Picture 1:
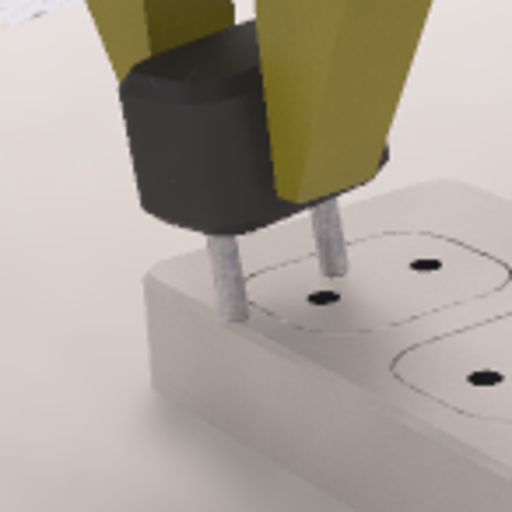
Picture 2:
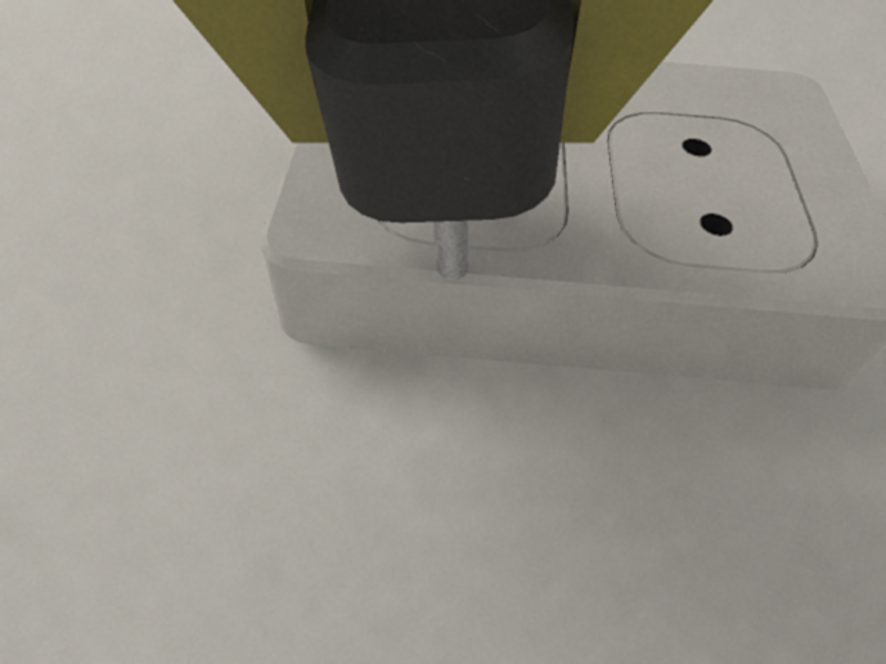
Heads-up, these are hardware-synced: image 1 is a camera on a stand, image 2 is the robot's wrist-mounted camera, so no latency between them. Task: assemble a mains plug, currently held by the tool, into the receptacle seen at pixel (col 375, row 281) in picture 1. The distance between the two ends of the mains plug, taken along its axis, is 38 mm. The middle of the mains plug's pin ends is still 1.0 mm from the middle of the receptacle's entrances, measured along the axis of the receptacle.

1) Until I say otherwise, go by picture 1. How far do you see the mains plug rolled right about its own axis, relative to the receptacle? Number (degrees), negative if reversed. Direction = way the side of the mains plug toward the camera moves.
4
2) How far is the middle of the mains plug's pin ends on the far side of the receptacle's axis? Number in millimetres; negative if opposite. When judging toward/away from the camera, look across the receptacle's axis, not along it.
-6.3
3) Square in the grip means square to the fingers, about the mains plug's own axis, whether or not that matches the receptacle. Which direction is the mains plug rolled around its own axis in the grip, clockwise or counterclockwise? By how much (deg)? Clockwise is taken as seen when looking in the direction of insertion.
0°
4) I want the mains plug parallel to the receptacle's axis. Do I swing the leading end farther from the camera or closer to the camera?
farther
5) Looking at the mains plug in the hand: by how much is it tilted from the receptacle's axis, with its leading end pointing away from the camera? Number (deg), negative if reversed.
-2
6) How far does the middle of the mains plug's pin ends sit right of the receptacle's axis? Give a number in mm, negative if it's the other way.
-13.2
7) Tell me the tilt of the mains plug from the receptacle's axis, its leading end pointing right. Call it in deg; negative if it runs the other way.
7
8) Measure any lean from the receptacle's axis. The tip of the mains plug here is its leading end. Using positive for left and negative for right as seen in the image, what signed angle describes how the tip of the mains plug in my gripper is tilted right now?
-7°
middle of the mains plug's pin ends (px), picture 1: x=286, y=295
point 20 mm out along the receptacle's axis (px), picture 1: x=369, y=154
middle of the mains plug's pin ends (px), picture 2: x=452, y=219
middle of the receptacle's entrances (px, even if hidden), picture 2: x=472, y=164
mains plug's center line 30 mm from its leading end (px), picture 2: x=441, y=31
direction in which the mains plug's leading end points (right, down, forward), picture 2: [0.05, 0.55, 0.83]
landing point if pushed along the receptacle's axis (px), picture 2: x=452, y=224
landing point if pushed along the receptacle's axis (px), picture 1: x=287, y=302
